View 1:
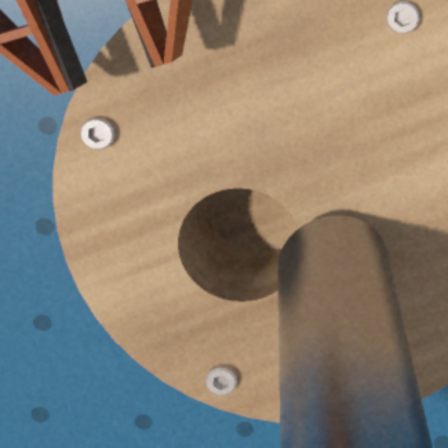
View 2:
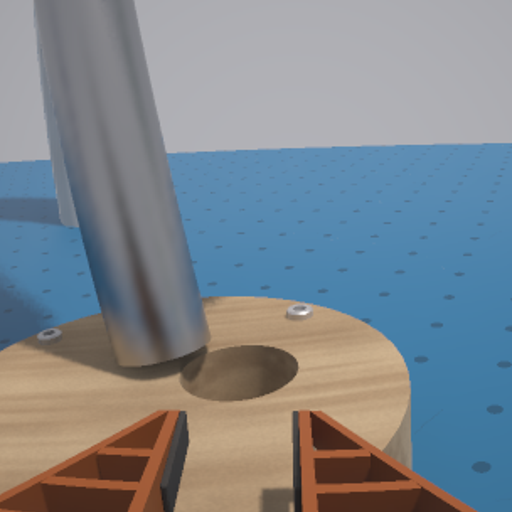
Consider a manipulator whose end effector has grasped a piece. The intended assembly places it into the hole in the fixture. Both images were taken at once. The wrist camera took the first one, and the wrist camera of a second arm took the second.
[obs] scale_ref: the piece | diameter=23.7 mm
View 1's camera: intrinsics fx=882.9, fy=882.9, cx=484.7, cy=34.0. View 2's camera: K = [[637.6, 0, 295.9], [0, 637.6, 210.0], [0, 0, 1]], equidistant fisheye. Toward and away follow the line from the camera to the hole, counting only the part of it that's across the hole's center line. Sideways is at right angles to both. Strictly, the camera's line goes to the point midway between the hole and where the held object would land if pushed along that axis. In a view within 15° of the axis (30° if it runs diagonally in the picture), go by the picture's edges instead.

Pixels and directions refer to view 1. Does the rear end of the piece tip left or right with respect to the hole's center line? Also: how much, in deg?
Right, 11°
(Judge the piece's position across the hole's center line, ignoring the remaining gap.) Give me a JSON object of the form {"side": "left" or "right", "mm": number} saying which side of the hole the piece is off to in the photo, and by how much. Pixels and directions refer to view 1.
{"side": "right", "mm": 20}
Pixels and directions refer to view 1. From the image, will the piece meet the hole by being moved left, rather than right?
Yes
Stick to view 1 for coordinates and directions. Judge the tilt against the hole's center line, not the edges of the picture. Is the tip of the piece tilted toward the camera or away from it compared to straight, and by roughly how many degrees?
Toward the camera, 3°
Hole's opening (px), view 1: (240, 245)
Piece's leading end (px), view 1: (333, 264)
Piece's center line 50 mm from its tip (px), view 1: (354, 430)
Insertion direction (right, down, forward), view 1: [-0.06, -0.21, 0.98]
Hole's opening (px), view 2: (238, 371)
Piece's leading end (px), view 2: (163, 348)
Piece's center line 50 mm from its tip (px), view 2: (111, 141)
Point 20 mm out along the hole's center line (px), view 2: (227, 287)
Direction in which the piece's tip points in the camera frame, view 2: [0.22, 0.97, 0.08]
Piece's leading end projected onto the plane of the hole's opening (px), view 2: (165, 358)
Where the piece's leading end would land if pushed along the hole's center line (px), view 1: (334, 258)
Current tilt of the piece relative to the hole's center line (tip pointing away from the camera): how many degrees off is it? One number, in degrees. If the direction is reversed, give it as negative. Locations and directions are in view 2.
-10
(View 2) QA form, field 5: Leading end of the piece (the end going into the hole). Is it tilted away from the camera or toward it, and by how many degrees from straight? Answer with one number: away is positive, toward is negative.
-10°
